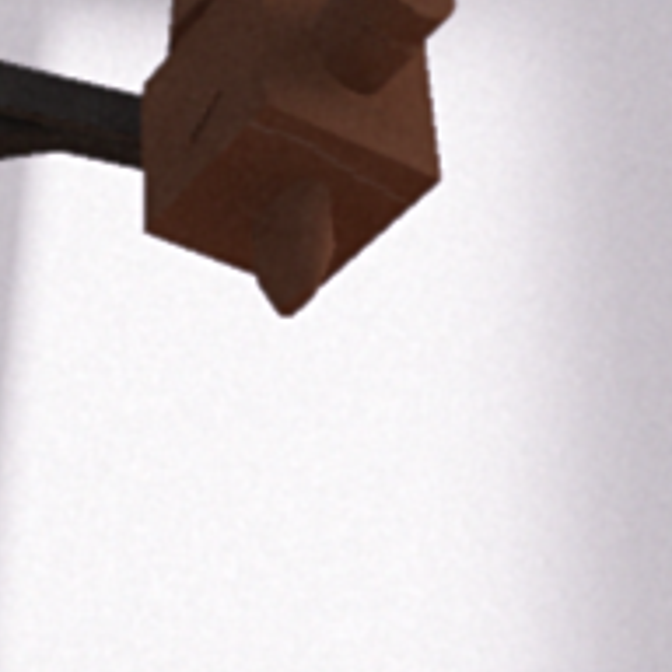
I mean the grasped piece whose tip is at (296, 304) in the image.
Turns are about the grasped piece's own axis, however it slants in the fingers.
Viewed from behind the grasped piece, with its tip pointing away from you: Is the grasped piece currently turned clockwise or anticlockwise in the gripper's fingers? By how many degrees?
anticlockwise, 11°
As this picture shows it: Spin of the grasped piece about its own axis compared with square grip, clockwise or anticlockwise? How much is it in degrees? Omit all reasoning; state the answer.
clockwise, 11°
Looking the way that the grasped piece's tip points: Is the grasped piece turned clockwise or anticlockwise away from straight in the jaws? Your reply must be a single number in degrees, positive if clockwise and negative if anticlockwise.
-11
